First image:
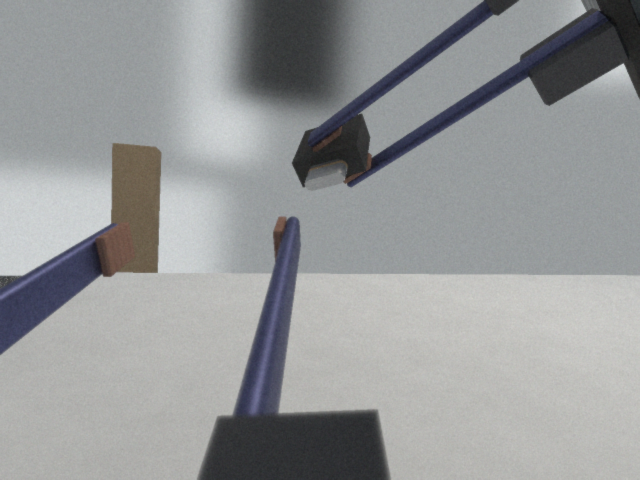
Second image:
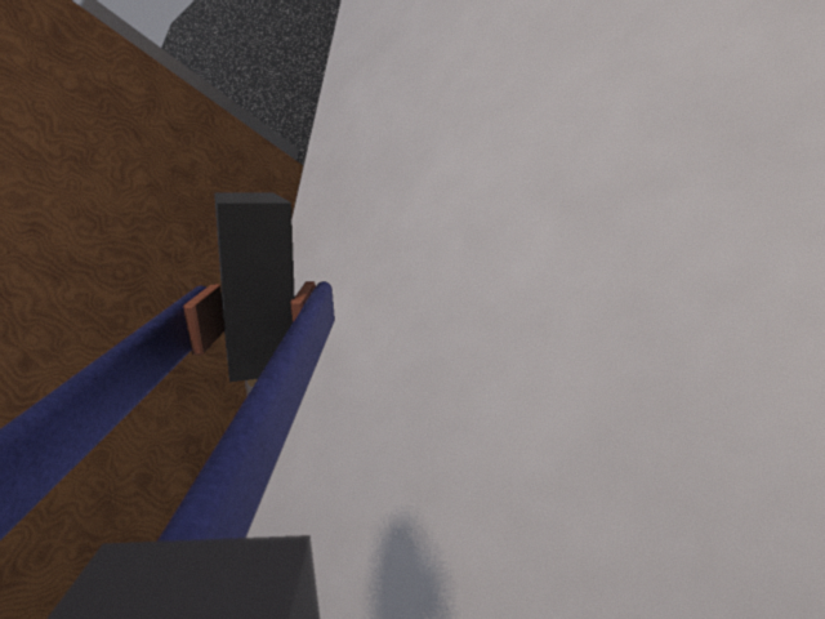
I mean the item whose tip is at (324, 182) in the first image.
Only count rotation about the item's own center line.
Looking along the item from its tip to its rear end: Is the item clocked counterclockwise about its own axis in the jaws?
no

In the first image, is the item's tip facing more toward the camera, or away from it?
toward
